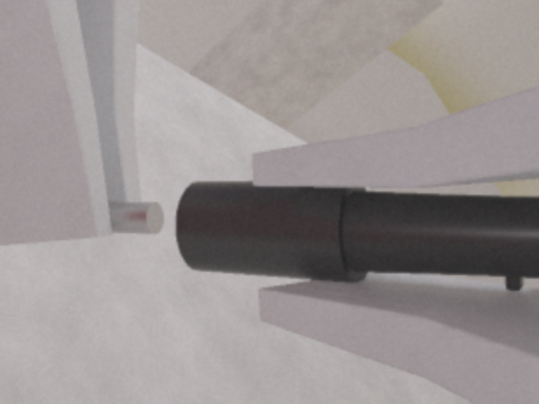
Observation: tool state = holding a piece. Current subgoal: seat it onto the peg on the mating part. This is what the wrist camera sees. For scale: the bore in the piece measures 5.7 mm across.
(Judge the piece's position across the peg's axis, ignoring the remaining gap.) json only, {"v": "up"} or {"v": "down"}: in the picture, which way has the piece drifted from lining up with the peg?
{"v": "down"}
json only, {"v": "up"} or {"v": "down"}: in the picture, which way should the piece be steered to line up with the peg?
{"v": "up"}
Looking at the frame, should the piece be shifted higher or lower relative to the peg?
Higher
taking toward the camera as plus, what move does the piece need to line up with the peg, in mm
-9.5 mm
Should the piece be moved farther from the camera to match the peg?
Yes
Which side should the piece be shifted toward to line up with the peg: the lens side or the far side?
the far side
